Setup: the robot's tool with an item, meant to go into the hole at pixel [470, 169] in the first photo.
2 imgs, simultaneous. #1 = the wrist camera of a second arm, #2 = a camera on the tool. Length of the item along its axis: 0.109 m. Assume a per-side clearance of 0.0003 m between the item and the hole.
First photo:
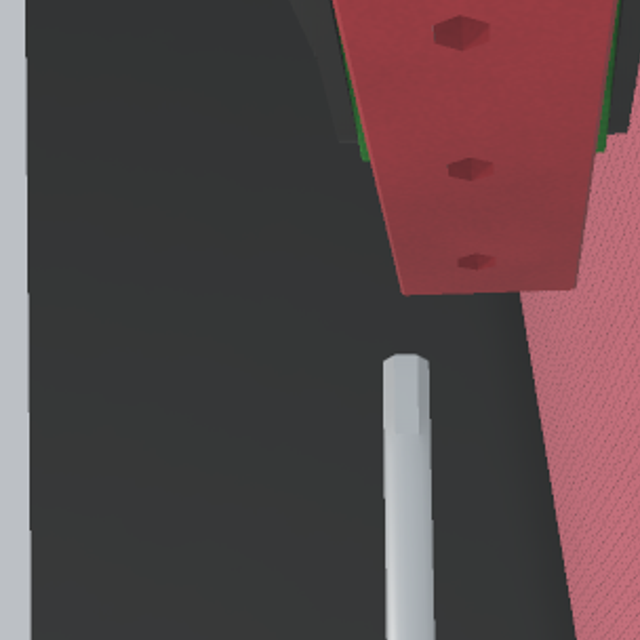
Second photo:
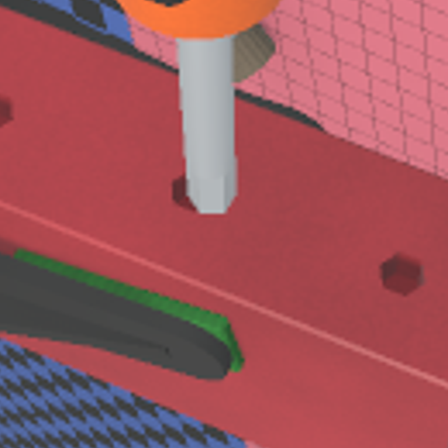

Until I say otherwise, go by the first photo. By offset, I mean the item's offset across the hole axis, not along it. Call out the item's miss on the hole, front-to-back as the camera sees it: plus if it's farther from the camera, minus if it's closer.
+7 mm
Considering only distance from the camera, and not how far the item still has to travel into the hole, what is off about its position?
It is too far from the camera
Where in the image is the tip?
[405, 359]
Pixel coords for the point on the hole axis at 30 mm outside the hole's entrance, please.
[477, 414]
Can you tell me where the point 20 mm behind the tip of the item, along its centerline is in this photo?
[408, 520]
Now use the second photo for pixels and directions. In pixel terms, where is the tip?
[212, 196]
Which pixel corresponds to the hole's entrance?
[193, 190]
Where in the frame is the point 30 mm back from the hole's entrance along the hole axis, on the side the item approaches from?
[185, 75]
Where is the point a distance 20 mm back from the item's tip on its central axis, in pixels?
[208, 115]
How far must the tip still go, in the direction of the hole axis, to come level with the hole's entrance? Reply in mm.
21 mm
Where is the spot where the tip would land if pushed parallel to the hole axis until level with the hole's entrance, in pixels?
[215, 268]
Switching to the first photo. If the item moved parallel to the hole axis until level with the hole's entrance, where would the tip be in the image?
[402, 197]
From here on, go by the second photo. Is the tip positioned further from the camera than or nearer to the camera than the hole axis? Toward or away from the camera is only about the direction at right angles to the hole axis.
nearer
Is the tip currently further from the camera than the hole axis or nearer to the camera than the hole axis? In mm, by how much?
11 mm nearer
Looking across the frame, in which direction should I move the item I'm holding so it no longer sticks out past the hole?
To the left.
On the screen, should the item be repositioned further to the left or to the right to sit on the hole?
It should be repositioned further to the left.
